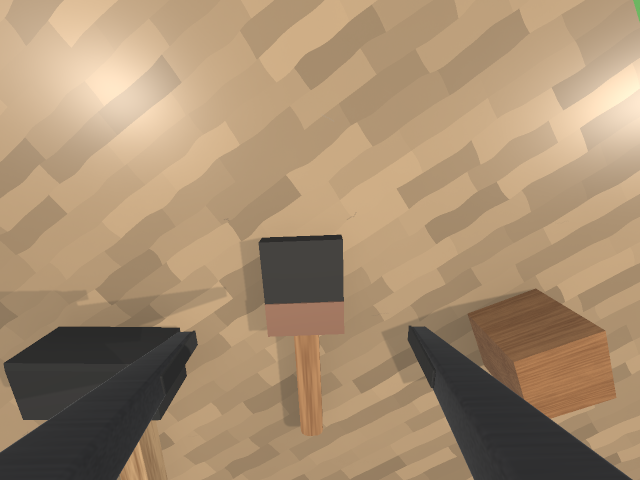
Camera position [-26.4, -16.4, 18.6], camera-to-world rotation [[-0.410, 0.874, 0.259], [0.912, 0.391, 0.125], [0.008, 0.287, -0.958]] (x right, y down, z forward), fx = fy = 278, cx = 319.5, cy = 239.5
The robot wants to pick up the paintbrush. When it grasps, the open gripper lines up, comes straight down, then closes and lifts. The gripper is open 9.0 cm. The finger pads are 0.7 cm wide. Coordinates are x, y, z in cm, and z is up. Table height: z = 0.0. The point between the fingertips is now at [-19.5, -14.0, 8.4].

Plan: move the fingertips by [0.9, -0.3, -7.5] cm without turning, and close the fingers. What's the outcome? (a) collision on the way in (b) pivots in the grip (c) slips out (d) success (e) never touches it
d
